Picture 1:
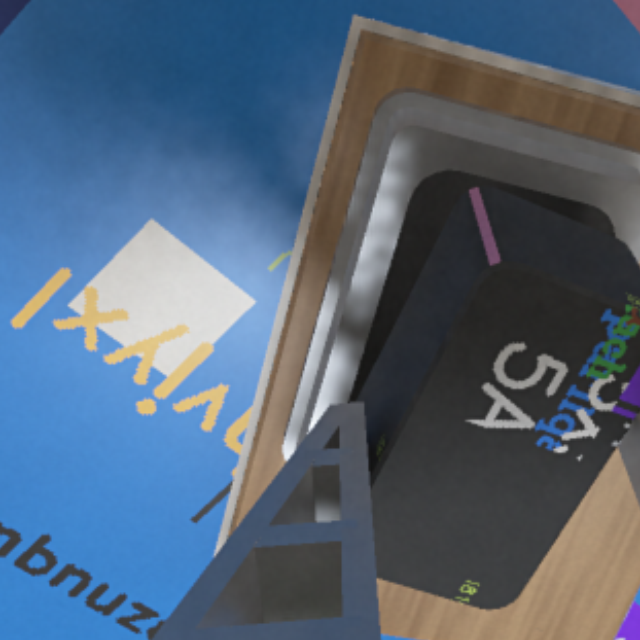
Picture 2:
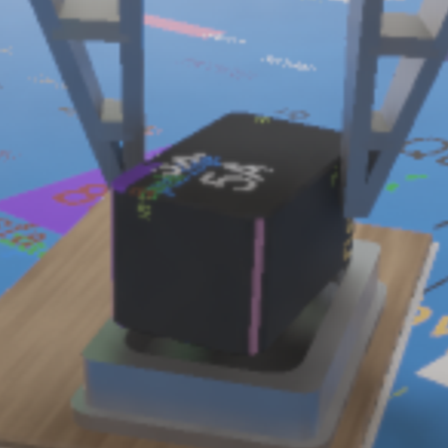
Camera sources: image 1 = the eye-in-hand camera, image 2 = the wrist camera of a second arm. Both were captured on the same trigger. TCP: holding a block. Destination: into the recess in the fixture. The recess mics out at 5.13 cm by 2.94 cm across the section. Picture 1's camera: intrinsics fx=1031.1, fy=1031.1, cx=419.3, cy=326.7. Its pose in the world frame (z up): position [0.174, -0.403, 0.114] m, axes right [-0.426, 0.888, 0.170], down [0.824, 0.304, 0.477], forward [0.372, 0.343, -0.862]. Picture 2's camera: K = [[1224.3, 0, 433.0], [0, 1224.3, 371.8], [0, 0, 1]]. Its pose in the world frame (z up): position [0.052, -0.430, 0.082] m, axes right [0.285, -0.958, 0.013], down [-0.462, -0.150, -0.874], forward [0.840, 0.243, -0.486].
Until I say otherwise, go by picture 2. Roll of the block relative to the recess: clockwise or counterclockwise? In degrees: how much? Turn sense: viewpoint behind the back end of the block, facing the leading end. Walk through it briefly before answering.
Across its leading end, its midline runs from [173, 272] to [308, 303]
Matched to the recess, that would run from [169, 276] to [311, 299]
So it's rolled about 8° clockwise
Answer: clockwise, 8 deg
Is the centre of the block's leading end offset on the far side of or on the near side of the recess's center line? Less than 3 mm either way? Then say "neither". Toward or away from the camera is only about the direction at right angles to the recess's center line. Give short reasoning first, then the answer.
Picture 2: leading end at [240, 287], recess at [247, 294]
Picture 1: leading end at [477, 356], recess at [468, 351]
Let g be the gap along the axis, d the offset away from picture 2's camera, and s the offset to the right in picture 2
s ≈ -1.3 mm
In picture 2 it looks 1.1 mm out along the axis: 0.89 g + 0.45 d = 1.1
In picture 1 it looks 1.1 mm out along the axis: 0.5 g + 0.83 d - 0.24 s = 1.1
Solving: g = 1.1 mm, d = 0.3 mm
Answer: neither
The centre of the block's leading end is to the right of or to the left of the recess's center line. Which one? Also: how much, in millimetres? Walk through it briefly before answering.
Leading end at [240, 287], recess at [247, 294]
Gap along the axis ≈ 1.1 mm
Pushed straight in, it lands at [240, 293]
Its miss has a component of 7.2 px left
Scale that way ≈ 5.77 px/mm
Offset = 7.2 / 5.77 = 1.2 mm
Answer: left, 1.2 mm
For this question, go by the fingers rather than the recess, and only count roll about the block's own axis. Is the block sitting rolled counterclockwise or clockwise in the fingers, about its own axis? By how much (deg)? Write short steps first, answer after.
Across its leading end, its midline runs from [173, 272] to [308, 303]
Square in the fingers, that would run from [165, 285] to [312, 289]
So it's rolled about 26° clockwise
Answer: clockwise, 26 deg
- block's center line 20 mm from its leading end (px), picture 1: [495, 438]
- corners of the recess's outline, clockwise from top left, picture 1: [421, 161], [627, 214], [507, 510], [325, 475]
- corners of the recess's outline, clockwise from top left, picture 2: [208, 226], [356, 249], [295, 377], [113, 349]
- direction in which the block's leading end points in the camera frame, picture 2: [-0.12, 0.88, 0.46]
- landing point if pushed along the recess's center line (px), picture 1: [476, 353]
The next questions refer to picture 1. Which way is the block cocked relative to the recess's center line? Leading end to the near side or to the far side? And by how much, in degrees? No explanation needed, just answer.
near side, 1 deg
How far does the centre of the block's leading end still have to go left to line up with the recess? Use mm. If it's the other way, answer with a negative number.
+1.1
